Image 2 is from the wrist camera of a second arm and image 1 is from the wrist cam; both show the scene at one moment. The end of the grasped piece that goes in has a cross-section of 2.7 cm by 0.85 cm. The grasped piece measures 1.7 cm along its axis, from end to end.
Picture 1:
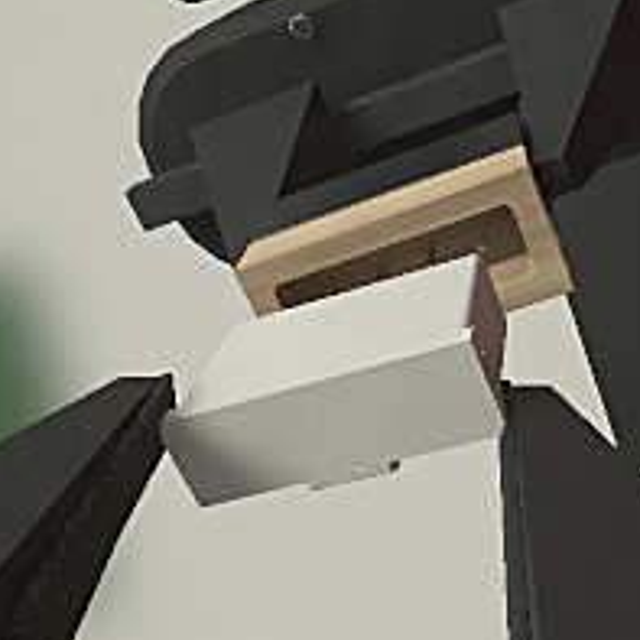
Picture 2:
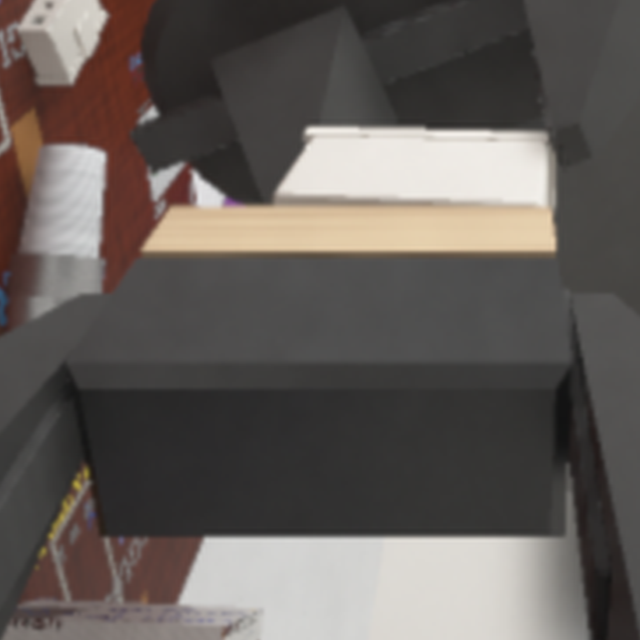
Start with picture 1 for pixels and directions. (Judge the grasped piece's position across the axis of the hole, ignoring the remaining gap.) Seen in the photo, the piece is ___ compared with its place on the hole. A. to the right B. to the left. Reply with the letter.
B

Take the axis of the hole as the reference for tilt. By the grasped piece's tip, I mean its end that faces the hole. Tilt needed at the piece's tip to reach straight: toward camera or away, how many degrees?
Away, 3°

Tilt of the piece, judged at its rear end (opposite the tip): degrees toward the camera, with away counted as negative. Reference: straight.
-3°

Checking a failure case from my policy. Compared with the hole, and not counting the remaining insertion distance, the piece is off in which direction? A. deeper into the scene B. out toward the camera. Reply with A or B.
A

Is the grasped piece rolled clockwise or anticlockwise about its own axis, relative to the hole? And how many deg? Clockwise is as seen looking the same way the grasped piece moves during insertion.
1° clockwise

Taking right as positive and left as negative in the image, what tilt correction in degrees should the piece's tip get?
-5°

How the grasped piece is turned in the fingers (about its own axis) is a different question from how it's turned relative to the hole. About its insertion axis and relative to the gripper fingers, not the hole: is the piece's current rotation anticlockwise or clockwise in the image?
anticlockwise

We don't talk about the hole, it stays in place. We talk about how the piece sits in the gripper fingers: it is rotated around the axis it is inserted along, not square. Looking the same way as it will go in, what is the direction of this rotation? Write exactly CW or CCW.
CCW
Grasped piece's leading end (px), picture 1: (368, 325)
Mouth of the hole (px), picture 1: (403, 281)
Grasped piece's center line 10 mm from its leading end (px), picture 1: (345, 381)
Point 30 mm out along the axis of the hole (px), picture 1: (375, 449)
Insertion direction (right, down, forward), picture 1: [0.02, -0.36, 0.93]
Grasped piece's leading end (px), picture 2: (406, 237)
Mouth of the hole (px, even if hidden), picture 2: (364, 281)
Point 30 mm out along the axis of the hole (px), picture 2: (394, 150)
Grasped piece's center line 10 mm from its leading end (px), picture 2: (422, 193)
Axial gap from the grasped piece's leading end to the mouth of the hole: 0.0081 m
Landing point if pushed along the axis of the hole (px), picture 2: (399, 280)
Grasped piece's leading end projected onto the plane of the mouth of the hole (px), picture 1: (376, 290)

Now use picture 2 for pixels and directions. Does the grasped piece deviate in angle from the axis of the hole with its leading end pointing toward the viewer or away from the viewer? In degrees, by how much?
1° away
